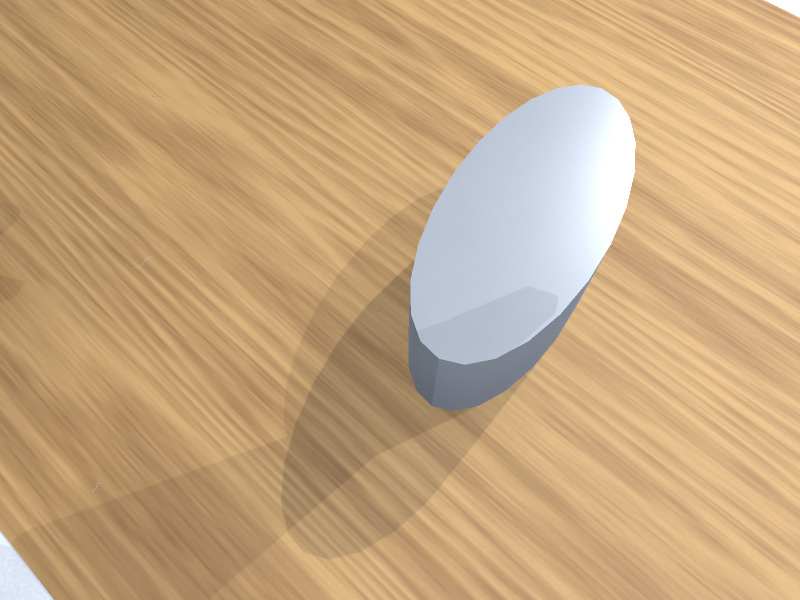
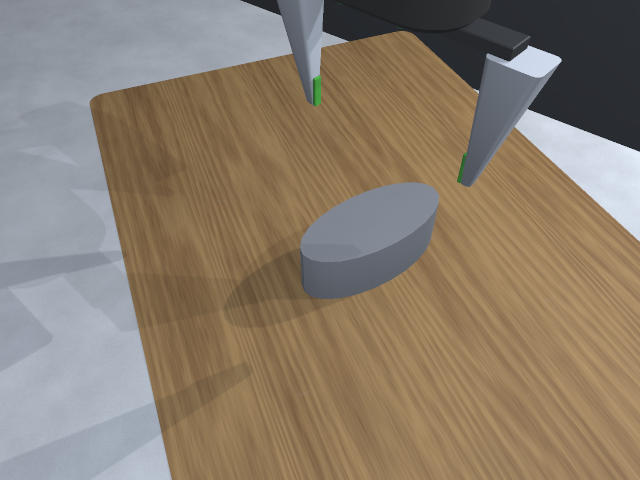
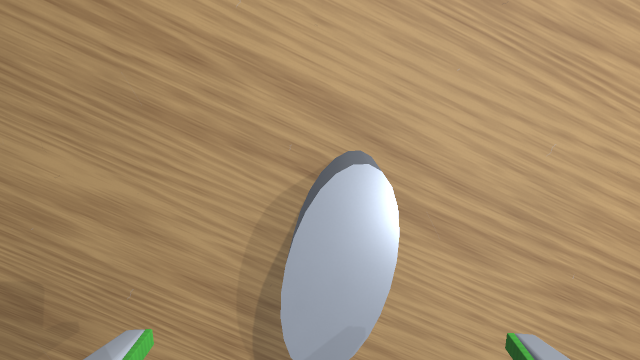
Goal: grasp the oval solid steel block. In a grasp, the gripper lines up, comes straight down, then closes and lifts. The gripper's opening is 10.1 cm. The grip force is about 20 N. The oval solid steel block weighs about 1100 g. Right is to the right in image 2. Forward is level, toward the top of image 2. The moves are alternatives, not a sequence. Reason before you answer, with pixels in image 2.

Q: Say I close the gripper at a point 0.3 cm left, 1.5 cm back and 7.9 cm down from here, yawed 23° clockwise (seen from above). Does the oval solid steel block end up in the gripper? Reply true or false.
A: Open fingertips: [337, 203] and [409, 309]
Their height above the table: 1.1 cm
Way in: clear.
The fingers overlap it by 2.5 cm from their tips.
Width at the pads: 4.7 cm
Once gripped, the pads press on it about 5° from head-on.
Weight: about 1100 g
Center of mass: [370, 239], 0.2 cm horizontally from the middle of where it's gripped
The pads can hold that.
Answer: true

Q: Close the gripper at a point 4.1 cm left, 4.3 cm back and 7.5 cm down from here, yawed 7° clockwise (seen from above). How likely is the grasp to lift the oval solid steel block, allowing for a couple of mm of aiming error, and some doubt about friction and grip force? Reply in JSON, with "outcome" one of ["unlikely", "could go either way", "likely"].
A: Open fingertips: [264, 235] and [369, 334]
Their height above the table: 1.6 cm
Way in: clear.
The fingers overlap it by 2.1 cm from their tips.
They meet a corner or a slope.
That's too steep for friction to hold.
Answer: {"outcome": "unlikely"}

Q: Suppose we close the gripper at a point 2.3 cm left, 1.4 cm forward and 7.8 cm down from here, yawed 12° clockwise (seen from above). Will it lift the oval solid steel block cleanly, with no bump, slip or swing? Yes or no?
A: Open fingertips: [299, 179] and [386, 264]
Their height above the table: 1.2 cm
Way in: a finger hits the oval solid steel block at [389, 242].
Answer: No

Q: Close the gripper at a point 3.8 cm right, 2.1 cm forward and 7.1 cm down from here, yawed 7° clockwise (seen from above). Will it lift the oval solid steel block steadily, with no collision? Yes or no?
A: Open fingertips: [376, 168] and [486, 246]
Their height above the table: 1.9 cm
Way in: clear.
The fingers overlap it by 1.7 cm from their tips.
They meet a corner or a slope.
That's too steep for friction to hold.
Answer: No

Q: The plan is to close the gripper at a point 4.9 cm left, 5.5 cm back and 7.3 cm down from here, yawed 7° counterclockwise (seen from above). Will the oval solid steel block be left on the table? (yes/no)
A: Open fingertips: [235, 257] and [371, 336]
Their height above the table: 1.8 cm
Way in: clear.
Between the pads: nothing. They close 1.1 cm to the side of it.
Answer: yes

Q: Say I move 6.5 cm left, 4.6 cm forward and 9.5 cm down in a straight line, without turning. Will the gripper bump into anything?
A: Path of the gripper's tip: [383, 139] to [282, 204]
Height above the table: 9.1 cm to -0.4 cm
After 7.2 cm, a finger hits the oval solid steel block at [376, 220].
Answer: Yes
